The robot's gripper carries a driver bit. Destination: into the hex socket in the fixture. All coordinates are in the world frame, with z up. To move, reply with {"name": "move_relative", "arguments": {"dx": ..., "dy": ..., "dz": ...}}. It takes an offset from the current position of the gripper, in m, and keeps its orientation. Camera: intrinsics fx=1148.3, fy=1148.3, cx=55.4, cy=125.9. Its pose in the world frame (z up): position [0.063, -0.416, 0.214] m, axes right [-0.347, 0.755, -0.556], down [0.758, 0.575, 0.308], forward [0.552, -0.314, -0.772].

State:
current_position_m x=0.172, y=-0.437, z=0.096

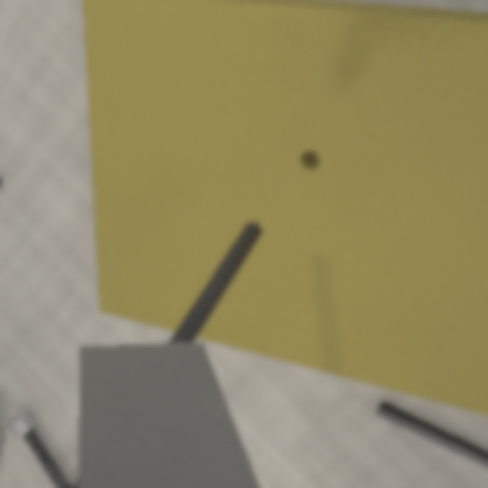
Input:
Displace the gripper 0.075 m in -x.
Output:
{"name": "move_relative", "arguments": {"dx": -0.075, "dy": 0.000, "dz": 0.000}}
